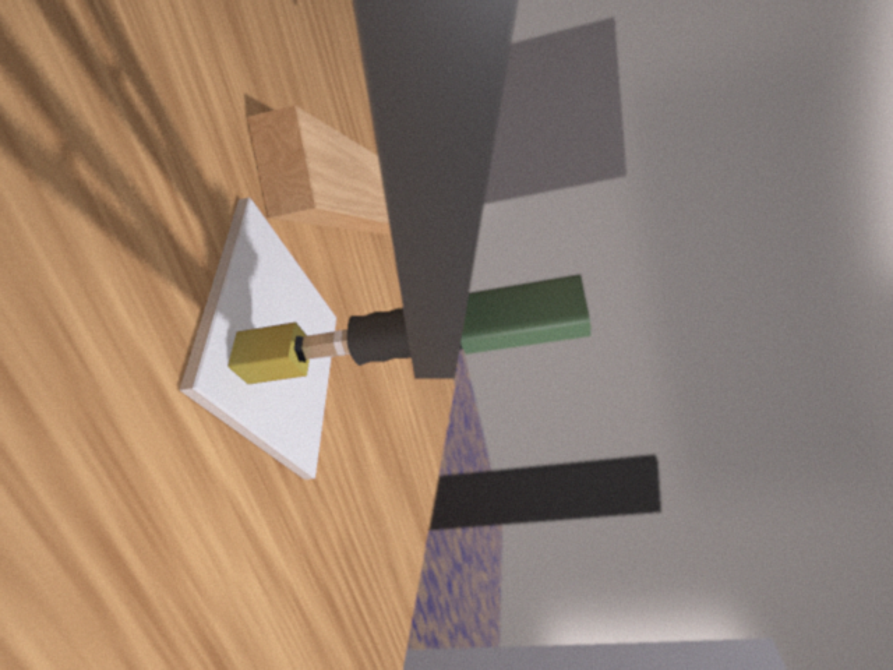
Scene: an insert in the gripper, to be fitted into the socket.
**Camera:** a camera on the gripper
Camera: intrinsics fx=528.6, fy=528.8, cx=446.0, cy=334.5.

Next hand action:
It's lined up and straight, so guide it straight in.
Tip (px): (307, 348)
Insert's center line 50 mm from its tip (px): (504, 317)
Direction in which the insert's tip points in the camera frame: [-0.97, 0.15, 0.20]
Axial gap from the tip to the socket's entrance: 1.9 mm
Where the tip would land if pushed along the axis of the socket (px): (301, 349)
